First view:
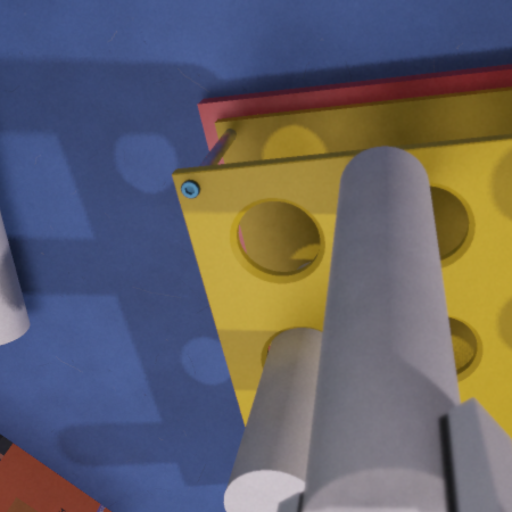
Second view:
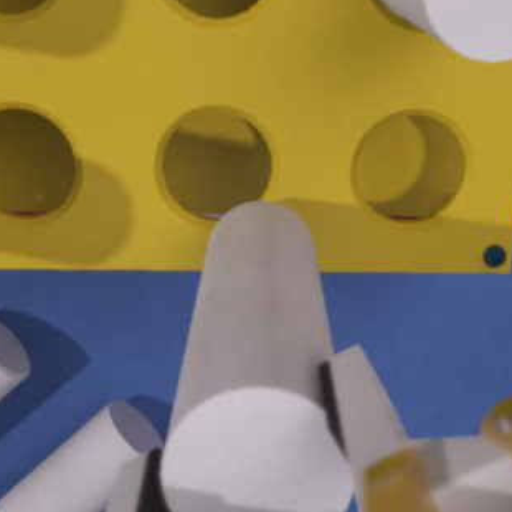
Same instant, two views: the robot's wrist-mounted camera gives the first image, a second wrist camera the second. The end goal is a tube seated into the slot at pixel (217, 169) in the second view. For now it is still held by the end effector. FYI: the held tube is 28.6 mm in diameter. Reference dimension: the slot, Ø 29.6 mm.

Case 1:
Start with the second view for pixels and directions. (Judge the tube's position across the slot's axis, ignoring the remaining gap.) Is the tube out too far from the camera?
Yes
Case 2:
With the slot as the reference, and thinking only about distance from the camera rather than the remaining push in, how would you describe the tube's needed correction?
Closer to the camera
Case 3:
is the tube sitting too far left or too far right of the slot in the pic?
too far right
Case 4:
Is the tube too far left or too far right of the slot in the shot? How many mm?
Right, 11.0 mm
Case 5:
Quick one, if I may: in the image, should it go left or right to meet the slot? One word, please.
left
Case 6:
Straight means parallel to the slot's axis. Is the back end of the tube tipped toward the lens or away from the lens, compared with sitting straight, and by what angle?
Toward the lens, 3°
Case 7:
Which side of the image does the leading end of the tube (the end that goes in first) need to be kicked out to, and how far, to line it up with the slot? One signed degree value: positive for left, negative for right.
2°
